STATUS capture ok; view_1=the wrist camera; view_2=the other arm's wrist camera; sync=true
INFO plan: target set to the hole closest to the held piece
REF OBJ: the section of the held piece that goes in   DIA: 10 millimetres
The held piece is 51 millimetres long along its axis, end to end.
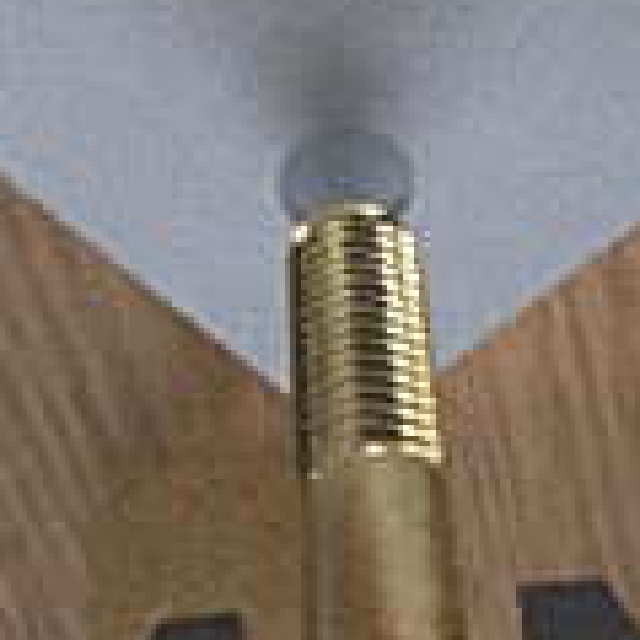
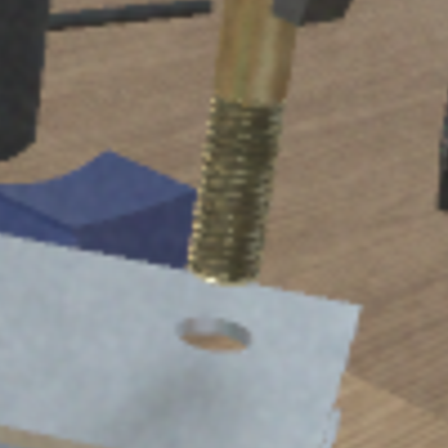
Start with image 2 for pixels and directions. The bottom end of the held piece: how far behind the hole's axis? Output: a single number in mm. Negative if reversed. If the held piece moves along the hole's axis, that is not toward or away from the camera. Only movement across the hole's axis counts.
-0.1
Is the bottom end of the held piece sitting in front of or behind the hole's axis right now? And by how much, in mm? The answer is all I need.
in front, 0.1 mm
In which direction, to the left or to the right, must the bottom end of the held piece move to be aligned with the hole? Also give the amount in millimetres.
right, 0.1 mm
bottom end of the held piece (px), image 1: (352, 256)
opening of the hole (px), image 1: (346, 184)
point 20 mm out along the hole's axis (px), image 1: (361, 355)
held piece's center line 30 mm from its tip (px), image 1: (379, 560)
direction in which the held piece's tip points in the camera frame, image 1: [-0.01, -0.49, 0.87]
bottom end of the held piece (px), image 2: (223, 272)
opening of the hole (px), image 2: (214, 334)
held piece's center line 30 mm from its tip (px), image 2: (254, 57)
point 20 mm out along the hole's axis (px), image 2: (235, 196)
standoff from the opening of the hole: 9.1 mm
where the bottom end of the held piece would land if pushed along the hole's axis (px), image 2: (213, 334)
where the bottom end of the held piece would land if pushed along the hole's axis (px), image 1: (346, 183)
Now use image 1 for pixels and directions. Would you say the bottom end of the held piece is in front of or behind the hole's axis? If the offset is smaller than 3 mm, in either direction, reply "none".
none
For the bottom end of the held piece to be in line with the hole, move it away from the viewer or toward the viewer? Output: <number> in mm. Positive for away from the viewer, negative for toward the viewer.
0.1
